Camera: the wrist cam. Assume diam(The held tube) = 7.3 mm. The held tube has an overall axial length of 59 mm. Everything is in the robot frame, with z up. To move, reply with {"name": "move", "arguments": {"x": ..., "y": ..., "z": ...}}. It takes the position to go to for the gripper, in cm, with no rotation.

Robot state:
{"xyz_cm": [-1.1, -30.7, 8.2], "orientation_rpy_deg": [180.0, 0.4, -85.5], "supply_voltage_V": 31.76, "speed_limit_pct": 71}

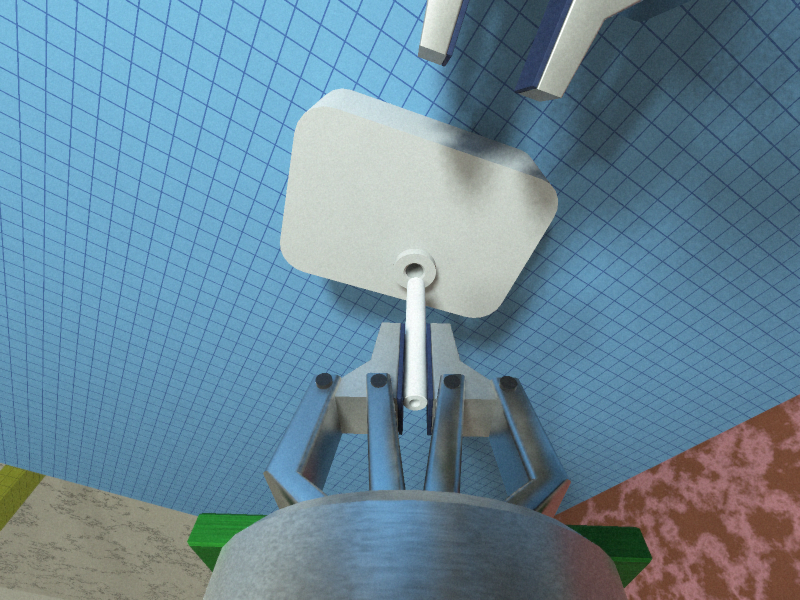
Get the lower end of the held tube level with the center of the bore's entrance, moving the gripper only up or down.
{"name": "move", "arguments": {"x": -1.1, "y": -30.7, "z": 7.4}}
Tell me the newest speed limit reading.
71%
